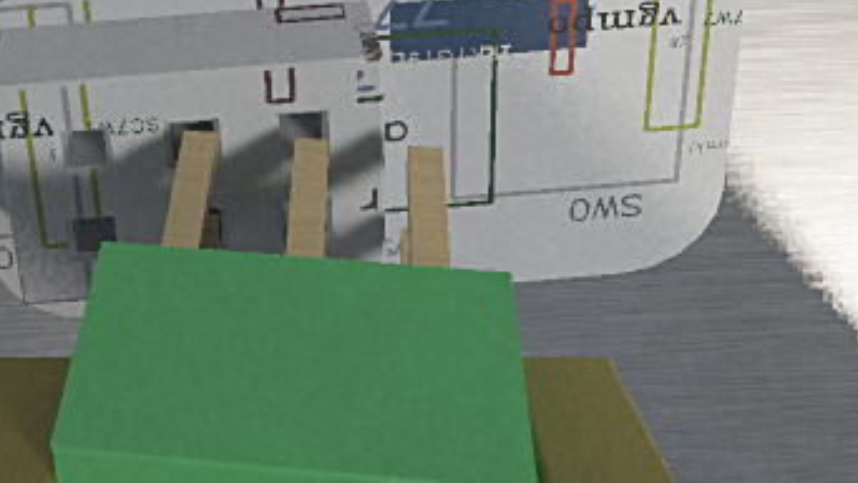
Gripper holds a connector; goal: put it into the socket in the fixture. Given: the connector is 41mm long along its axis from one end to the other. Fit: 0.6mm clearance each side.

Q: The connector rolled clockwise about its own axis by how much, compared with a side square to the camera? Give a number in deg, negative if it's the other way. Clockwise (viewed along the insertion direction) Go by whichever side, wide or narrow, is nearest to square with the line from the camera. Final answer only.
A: -1
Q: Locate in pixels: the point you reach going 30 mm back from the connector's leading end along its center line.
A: [294, 445]
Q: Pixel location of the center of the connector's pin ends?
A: [310, 193]
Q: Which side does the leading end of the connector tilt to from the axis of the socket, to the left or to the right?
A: Right
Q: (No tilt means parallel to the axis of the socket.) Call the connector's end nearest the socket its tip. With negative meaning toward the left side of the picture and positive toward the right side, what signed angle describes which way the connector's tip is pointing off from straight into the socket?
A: +9°
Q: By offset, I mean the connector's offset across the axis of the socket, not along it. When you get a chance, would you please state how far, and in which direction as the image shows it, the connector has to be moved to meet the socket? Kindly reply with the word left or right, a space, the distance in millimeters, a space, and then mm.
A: left 12.5 mm
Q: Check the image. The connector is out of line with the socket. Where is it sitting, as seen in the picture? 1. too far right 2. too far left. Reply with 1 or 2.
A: 1
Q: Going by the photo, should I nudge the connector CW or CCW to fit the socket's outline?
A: Nudge it 3° CCW.
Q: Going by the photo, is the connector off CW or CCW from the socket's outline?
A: It's off 3° CW.
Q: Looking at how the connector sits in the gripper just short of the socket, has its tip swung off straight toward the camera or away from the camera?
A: Its tip has swung 5° toward the camera.
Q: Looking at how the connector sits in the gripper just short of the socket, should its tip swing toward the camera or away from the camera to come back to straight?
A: Its tip should swing 5° away from the camera.
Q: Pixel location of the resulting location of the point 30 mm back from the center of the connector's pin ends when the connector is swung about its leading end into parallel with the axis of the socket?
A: [347, 423]
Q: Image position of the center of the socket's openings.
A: [196, 187]
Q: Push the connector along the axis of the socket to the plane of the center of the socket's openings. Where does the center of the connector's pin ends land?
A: [307, 175]
